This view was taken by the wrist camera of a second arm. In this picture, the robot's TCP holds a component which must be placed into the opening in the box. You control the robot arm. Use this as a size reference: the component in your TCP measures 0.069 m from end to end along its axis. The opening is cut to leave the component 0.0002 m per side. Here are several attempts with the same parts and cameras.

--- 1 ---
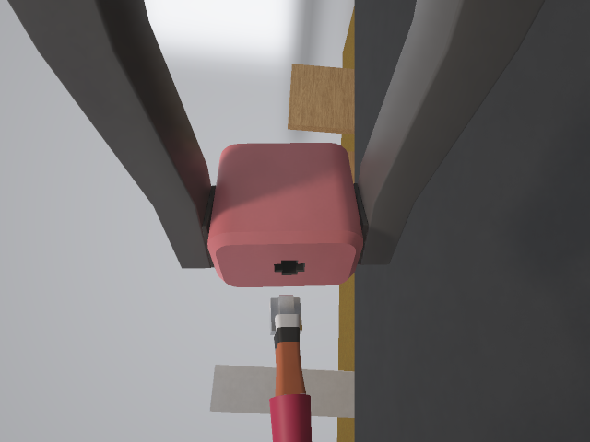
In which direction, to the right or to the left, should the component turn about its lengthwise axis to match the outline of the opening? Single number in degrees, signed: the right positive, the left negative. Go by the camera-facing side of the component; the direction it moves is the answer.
-8
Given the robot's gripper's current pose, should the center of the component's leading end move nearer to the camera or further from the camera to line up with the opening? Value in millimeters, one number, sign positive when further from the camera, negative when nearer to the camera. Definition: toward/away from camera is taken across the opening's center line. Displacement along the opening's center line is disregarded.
2.0
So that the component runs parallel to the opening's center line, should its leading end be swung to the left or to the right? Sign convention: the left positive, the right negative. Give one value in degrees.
-2
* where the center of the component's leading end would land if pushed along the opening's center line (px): (283,264)

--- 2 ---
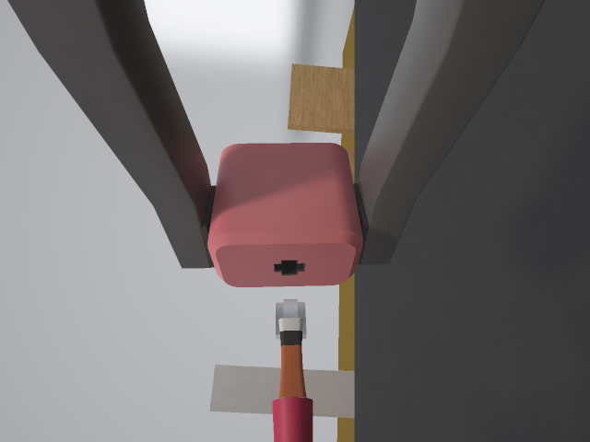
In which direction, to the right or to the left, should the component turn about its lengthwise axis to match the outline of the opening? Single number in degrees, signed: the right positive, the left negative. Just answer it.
0
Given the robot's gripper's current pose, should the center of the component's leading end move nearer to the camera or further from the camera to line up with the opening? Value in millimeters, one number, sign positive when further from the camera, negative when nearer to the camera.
0.0
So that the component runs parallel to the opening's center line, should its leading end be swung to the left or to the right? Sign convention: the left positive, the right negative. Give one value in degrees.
0
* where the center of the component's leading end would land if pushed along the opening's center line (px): (289,267)

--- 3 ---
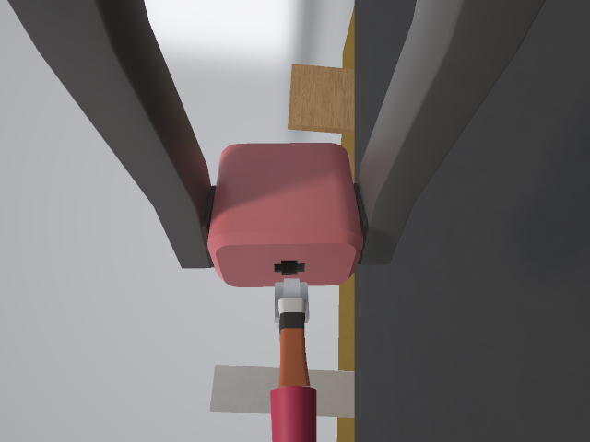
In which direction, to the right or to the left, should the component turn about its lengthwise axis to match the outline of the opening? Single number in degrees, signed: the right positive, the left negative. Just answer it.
-3
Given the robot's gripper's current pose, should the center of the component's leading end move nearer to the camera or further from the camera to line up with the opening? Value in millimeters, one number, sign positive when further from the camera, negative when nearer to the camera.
12.3
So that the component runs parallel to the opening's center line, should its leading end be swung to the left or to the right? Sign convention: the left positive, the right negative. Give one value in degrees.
0
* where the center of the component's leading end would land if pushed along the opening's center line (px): (289,245)

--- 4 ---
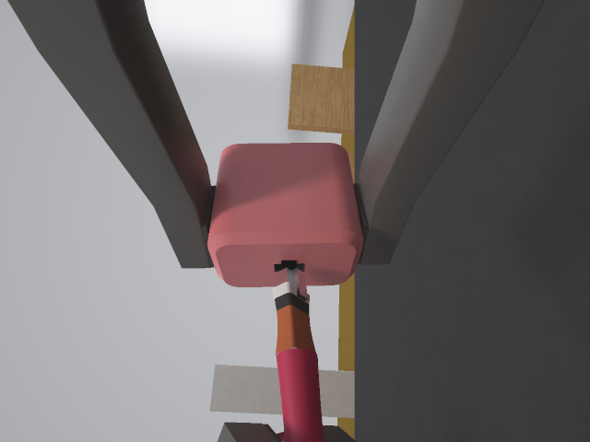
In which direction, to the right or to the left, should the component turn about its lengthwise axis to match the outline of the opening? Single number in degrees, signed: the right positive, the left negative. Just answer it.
36
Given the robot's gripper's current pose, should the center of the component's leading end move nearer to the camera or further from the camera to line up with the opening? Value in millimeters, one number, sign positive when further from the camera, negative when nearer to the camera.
0.0
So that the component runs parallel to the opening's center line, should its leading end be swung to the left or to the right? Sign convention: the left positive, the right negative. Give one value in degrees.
-3
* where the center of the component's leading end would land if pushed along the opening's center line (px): (289,267)

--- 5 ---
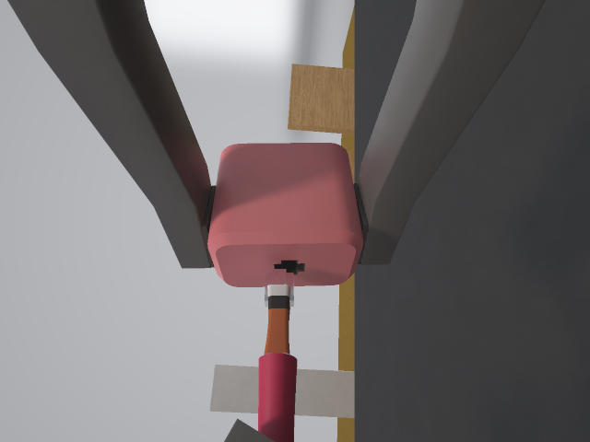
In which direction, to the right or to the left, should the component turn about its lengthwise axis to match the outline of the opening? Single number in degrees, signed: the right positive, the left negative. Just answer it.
1
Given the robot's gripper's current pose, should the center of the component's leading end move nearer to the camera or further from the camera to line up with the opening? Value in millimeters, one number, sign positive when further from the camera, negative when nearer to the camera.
0.2
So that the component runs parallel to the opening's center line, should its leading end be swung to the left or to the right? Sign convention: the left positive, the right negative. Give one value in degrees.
2
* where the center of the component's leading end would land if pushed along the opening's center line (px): (280,267)

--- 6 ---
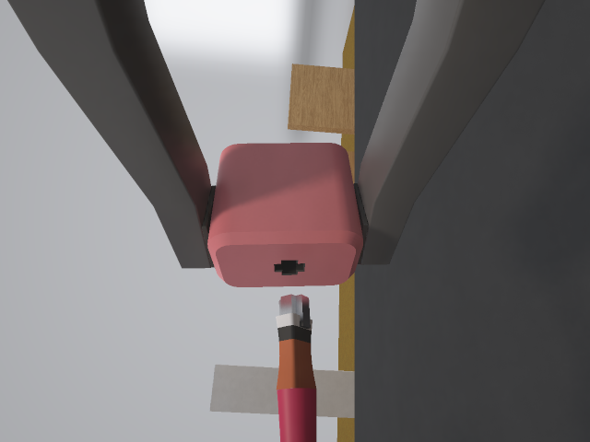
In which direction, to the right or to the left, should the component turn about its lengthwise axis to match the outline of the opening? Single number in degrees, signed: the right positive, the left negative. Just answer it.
35
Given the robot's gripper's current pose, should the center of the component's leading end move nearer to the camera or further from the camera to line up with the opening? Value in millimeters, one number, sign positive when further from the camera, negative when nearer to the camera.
-3.7
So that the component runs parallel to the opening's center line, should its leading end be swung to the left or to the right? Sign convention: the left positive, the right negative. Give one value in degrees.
0
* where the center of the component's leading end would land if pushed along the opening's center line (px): (293,273)

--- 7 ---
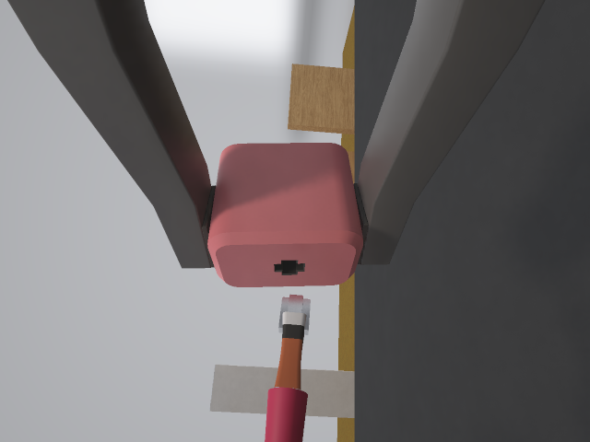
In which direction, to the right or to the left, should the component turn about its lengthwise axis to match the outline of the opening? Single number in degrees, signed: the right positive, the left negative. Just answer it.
1
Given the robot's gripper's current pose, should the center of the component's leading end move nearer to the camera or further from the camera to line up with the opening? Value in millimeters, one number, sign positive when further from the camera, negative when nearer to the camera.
-1.6
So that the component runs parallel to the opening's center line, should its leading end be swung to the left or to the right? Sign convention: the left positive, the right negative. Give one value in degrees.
7
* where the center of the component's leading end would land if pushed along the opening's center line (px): (295,270)

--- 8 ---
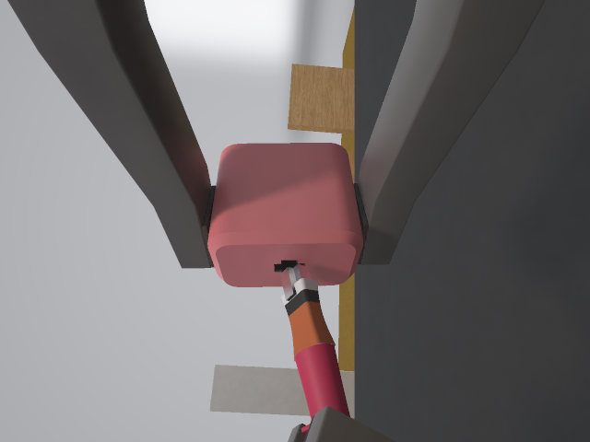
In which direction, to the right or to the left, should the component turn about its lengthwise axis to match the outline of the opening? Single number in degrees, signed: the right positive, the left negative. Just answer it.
-35
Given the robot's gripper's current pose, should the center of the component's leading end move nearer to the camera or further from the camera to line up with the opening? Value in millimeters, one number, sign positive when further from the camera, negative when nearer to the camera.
0.2
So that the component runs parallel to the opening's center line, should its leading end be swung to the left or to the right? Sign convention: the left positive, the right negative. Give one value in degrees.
-10
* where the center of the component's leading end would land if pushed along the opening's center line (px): (294,267)
